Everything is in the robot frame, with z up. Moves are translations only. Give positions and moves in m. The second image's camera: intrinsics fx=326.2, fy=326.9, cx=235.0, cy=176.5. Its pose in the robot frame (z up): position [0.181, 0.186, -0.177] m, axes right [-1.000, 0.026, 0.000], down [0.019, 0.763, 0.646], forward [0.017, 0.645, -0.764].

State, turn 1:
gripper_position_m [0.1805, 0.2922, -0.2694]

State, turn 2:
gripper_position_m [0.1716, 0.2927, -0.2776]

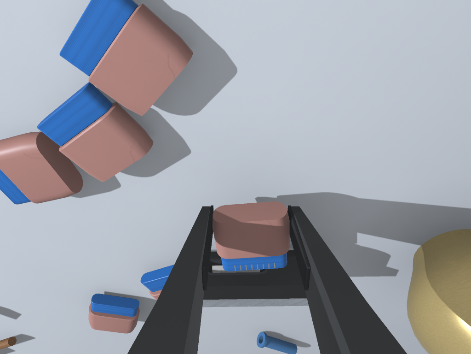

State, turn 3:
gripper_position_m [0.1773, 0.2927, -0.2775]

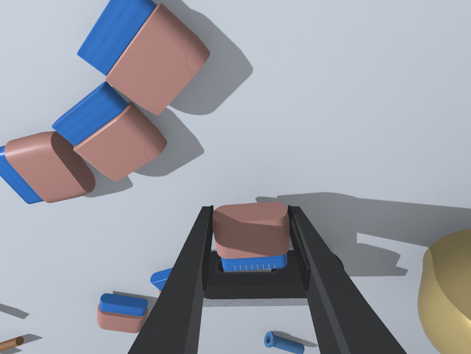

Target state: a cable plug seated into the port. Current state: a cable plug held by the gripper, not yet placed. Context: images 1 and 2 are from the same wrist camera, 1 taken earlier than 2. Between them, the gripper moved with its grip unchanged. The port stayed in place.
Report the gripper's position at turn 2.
[0.1716, 0.2927, -0.2776]
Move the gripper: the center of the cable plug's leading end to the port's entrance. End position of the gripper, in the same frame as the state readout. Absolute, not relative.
[0.1806, 0.3031, -0.2837]
